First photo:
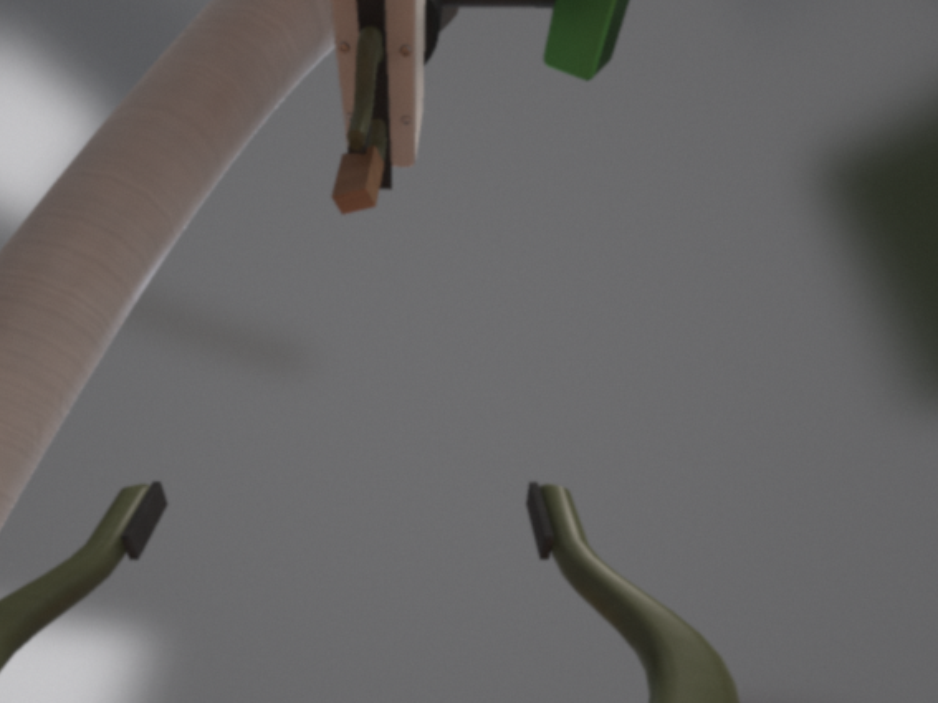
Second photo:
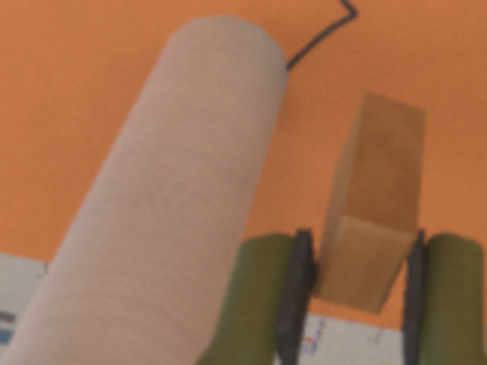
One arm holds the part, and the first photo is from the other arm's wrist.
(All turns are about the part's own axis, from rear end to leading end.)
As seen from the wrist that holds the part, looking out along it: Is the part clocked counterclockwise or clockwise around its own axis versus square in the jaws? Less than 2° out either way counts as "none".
clockwise
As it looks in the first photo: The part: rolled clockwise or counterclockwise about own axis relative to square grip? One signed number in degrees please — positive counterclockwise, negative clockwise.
21
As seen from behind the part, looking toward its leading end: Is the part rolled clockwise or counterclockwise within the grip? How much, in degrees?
21° clockwise
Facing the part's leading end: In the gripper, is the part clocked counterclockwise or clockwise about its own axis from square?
counterclockwise
